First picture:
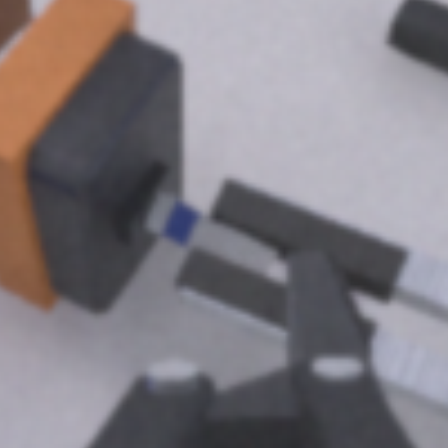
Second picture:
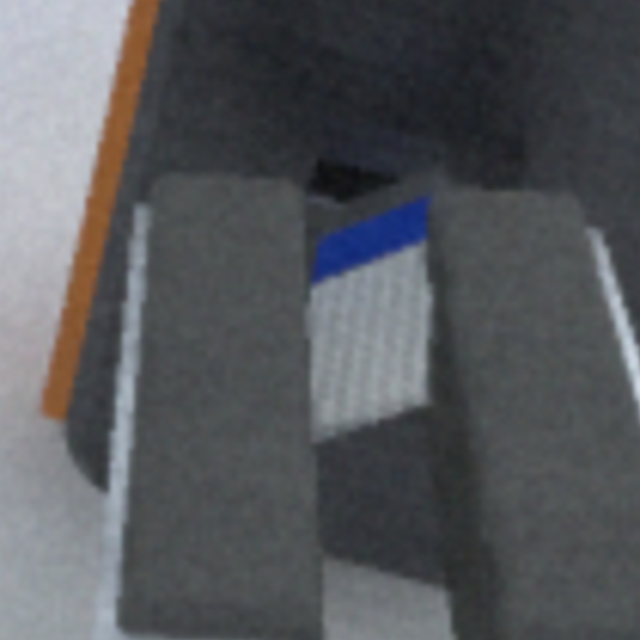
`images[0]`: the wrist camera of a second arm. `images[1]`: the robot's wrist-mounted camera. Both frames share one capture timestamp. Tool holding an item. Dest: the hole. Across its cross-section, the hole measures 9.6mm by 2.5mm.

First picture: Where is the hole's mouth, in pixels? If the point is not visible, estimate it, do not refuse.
x=152, y=208

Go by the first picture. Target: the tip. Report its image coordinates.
x=153, y=208

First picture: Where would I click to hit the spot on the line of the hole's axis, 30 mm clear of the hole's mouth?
x=279, y=271

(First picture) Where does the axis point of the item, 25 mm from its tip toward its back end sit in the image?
x=256, y=264

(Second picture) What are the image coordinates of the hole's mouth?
x=385, y=197

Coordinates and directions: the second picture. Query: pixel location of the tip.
x=386, y=196

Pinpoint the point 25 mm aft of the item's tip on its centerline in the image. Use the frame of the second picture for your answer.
x=359, y=393

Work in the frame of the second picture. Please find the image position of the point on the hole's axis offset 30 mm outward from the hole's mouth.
x=374, y=457

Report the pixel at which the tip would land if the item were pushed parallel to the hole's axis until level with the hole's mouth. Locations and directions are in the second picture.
x=387, y=194

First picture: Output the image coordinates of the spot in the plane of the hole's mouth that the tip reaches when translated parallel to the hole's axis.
x=152, y=207

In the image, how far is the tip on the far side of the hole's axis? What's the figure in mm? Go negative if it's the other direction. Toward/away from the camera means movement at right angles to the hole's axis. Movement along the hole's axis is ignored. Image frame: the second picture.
-0.2

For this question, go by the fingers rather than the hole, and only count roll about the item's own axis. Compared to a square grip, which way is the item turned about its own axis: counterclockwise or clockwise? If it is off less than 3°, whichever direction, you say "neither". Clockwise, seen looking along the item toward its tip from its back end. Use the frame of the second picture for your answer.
counterclockwise

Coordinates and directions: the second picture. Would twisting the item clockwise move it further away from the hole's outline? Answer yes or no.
No

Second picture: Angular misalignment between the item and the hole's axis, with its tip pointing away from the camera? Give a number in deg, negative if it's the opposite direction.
+1

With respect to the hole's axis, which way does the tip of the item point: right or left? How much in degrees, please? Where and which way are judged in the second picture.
right, 2°

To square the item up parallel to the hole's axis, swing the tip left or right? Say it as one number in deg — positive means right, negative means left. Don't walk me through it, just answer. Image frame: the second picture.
-2
